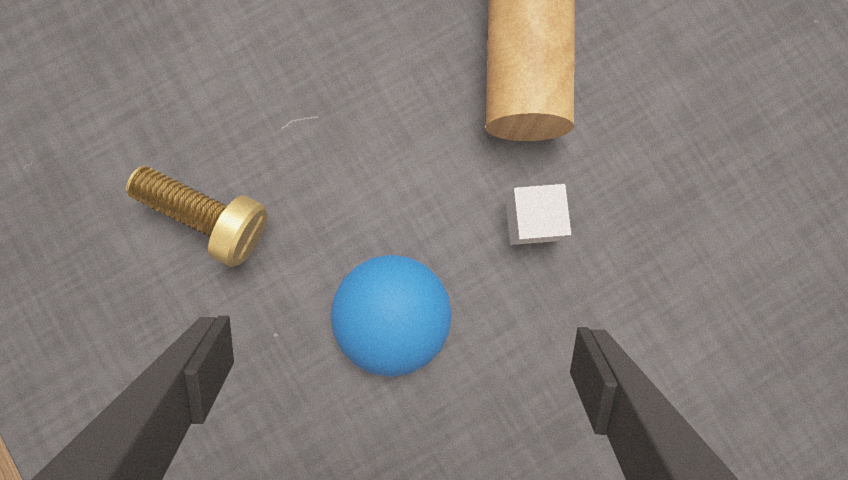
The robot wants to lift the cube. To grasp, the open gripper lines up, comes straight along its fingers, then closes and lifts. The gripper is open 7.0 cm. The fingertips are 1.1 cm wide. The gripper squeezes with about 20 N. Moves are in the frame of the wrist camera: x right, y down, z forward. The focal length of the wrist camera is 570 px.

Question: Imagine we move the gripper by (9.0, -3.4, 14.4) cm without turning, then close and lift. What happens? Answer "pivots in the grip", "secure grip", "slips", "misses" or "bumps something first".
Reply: bumps something first

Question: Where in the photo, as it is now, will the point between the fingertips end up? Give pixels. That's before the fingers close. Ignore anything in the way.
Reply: (611, 213)

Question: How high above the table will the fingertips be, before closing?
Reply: 0.8 cm
